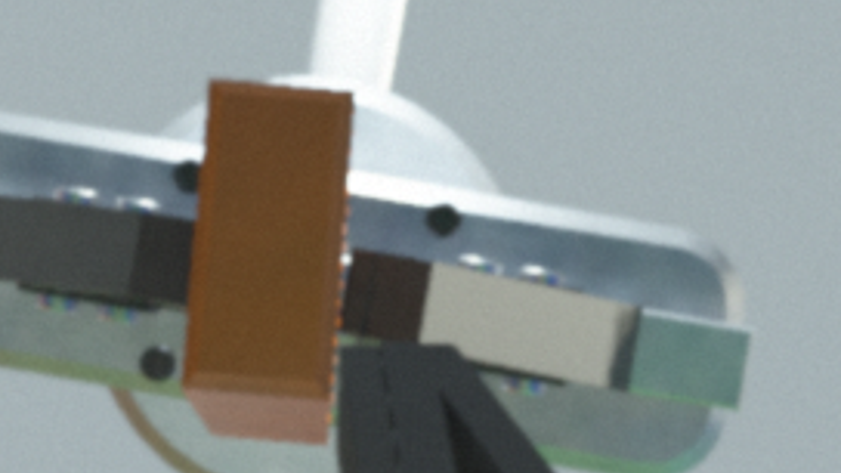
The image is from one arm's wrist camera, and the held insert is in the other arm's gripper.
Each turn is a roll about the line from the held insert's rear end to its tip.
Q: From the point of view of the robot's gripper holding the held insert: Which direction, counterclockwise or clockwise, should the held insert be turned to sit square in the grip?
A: counterclockwise

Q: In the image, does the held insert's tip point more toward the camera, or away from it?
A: toward
